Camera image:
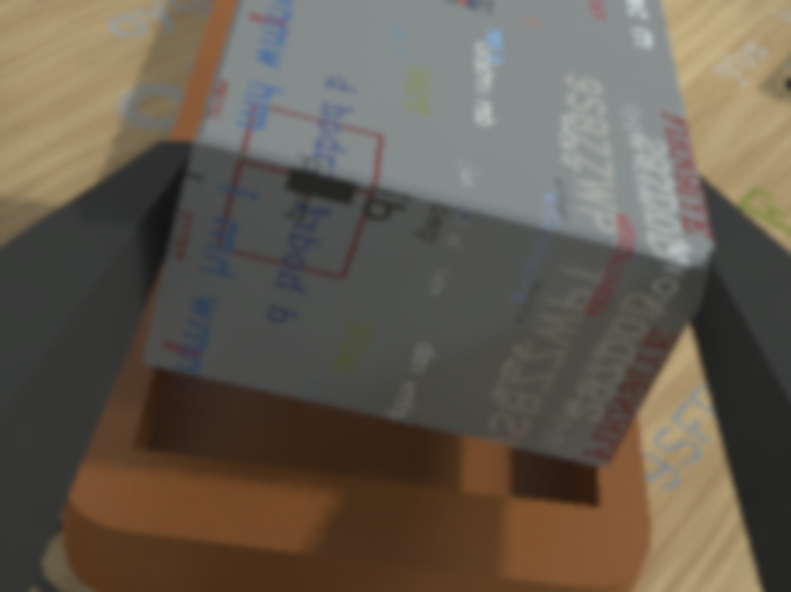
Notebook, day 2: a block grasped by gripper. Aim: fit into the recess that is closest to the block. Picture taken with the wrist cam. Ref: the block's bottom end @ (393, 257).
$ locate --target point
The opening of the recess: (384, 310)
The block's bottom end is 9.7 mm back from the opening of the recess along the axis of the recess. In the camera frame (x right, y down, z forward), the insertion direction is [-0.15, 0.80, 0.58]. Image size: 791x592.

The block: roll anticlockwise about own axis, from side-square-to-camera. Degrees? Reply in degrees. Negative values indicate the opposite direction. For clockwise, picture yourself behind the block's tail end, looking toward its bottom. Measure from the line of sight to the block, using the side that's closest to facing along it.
10
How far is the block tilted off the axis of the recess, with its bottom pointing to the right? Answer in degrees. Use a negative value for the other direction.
-8
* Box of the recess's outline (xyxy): [131, 154, 601, 508]
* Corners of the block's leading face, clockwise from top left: (226, 90), (575, 179), (600, 465), (148, 363)
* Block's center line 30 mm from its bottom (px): (458, 82)
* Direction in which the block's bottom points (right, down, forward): [-0.28, 0.78, 0.56]
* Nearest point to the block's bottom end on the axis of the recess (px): (393, 259)
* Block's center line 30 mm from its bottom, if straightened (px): (425, 77)
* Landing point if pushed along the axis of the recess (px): (384, 309)
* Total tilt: 8°
